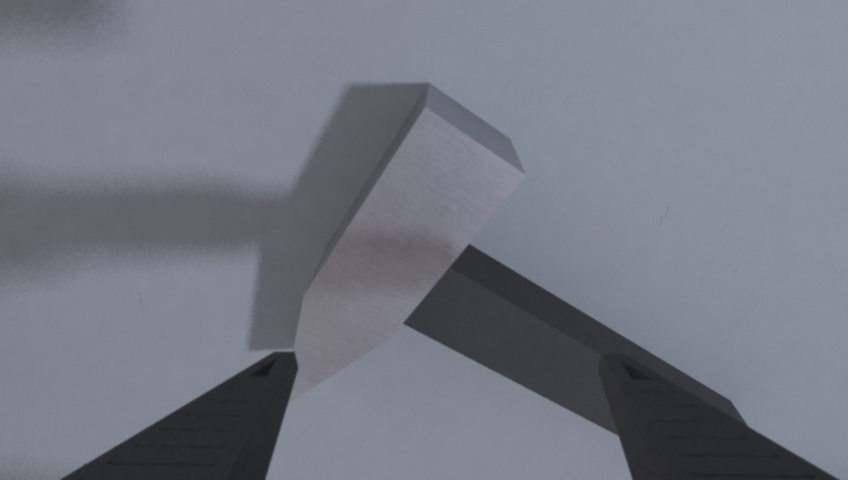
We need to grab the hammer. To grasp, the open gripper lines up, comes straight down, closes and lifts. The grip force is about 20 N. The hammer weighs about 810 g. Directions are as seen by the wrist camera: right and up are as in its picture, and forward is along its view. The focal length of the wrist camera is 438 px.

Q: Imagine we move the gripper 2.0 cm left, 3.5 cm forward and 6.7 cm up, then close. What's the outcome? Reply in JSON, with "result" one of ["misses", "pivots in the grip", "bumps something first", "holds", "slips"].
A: {"result": "slips"}

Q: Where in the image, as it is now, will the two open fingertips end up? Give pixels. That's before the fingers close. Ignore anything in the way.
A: (262, 99) and (480, 94)

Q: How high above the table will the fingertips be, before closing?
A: 0.9 cm
